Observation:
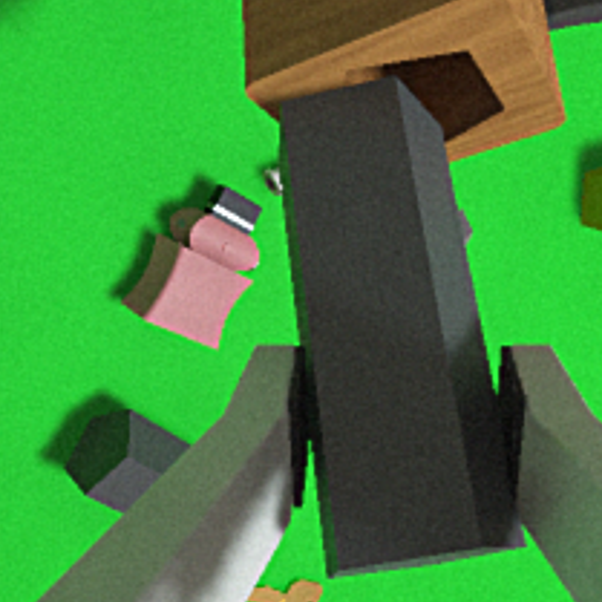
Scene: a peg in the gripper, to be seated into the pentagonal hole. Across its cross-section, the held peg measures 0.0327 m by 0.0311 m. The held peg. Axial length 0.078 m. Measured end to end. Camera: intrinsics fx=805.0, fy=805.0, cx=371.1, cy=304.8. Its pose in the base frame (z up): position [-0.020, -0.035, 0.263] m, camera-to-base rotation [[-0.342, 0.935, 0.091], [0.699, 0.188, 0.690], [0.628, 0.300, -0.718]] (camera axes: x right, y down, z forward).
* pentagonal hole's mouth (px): (414, 107)
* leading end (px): (353, 130)
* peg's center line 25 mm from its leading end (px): (372, 250)
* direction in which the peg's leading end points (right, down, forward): [-0.14, -0.93, 0.35]
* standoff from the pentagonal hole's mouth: 1 mm
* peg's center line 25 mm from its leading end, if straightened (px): (364, 252)
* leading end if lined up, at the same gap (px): (415, 112)
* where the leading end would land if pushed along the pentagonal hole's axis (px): (352, 126)
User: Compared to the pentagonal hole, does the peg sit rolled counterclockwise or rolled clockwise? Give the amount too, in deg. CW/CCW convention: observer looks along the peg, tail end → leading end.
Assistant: 1 degree counterclockwise
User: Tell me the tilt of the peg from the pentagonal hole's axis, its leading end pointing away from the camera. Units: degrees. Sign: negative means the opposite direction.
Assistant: 0
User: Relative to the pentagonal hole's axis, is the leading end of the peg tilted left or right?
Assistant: left
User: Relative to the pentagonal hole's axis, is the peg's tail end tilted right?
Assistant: yes
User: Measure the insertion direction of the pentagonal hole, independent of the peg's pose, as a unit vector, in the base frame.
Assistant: [-0.81, 0.00, -0.58]
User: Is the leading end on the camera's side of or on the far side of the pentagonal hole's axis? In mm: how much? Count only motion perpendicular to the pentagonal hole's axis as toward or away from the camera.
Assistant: 4 mm to the far side
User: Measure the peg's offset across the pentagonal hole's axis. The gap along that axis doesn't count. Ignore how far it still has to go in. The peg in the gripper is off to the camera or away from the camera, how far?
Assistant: Away from the camera, 4 mm.
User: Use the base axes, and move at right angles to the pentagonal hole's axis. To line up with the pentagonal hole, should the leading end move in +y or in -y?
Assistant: +y
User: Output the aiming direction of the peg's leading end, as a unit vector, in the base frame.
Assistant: [-0.79, -0.03, -0.62]
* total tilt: 3 degrees
